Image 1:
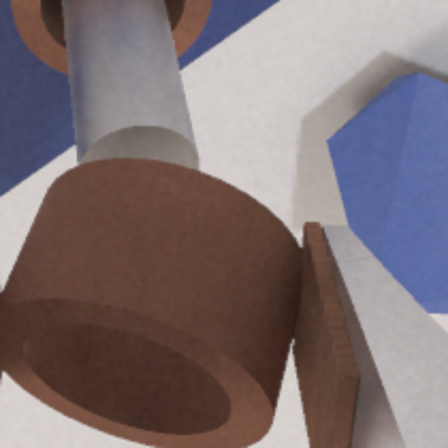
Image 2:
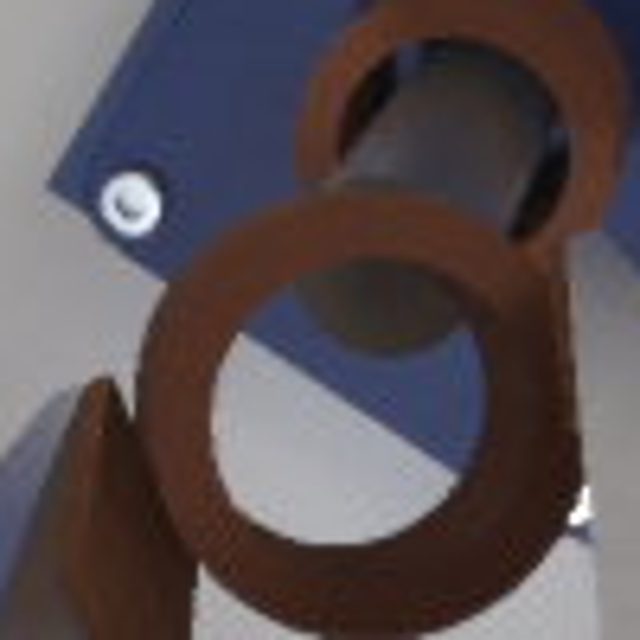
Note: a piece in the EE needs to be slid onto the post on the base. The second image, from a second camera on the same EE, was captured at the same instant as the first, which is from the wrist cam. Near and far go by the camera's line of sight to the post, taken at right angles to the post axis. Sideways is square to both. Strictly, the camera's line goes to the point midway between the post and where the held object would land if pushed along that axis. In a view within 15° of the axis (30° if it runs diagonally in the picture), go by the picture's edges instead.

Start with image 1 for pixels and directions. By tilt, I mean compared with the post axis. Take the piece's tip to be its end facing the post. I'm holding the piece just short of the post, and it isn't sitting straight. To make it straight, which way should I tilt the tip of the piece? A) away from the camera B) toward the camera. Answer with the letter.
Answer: A
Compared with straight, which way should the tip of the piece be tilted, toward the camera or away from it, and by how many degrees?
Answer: Away from the camera, 6°
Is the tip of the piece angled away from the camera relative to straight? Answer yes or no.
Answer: no
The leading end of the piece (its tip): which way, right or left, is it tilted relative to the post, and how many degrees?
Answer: Right, 24°
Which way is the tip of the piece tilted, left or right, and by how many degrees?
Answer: Right, 24 degrees
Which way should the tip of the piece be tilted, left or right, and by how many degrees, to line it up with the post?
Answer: Left, 24 degrees
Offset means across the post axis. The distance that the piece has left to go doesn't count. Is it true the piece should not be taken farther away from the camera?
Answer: No
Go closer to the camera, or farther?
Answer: Farther.
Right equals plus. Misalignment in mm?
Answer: 2.1 mm
